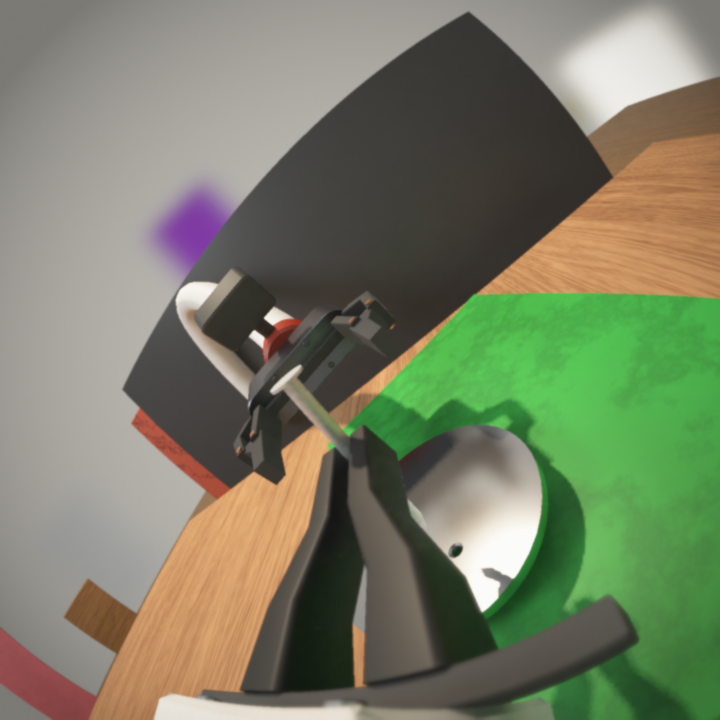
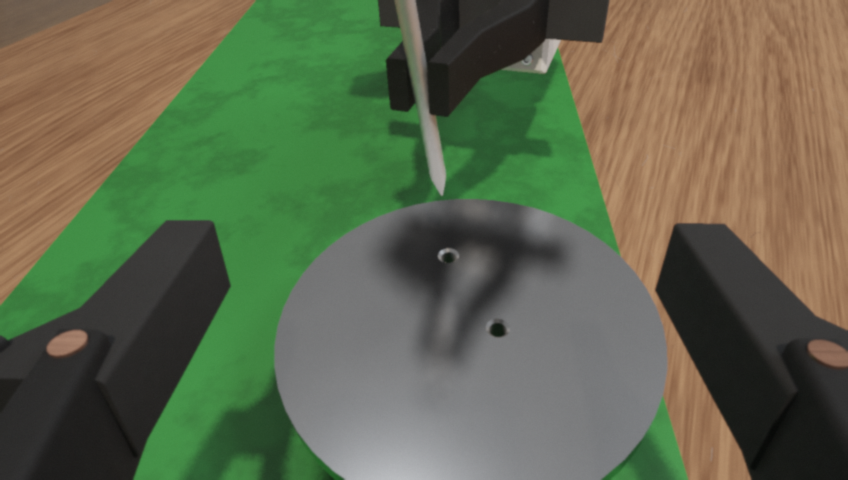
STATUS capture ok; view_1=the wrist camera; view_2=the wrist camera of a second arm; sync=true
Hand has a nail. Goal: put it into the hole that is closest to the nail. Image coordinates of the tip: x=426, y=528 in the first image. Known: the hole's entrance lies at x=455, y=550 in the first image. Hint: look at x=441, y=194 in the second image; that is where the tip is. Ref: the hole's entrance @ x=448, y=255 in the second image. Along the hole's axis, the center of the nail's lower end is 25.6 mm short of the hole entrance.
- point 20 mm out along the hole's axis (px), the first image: x=428, y=531
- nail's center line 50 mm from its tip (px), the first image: x=341, y=441
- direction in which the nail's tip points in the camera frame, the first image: [0.61, 0.76, 0.24]
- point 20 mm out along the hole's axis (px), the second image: x=446, y=214
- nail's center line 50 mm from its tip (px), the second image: x=415, y=55
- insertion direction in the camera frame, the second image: [0.06, 0.73, 0.68]
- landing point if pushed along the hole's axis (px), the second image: x=444, y=248
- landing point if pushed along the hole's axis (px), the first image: x=462, y=553

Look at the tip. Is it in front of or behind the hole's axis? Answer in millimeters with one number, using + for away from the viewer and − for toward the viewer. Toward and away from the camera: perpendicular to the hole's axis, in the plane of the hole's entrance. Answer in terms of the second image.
3.9

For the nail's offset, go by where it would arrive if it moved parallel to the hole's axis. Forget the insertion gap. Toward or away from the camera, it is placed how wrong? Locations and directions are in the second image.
Too far away from the camera

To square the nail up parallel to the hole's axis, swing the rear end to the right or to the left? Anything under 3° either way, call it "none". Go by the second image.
right

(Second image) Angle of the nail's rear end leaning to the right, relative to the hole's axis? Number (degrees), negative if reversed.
-6

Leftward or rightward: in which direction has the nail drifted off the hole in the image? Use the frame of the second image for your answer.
Leftward

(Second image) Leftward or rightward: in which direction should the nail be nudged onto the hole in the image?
Rightward

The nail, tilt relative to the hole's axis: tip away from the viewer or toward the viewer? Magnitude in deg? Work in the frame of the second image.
0°
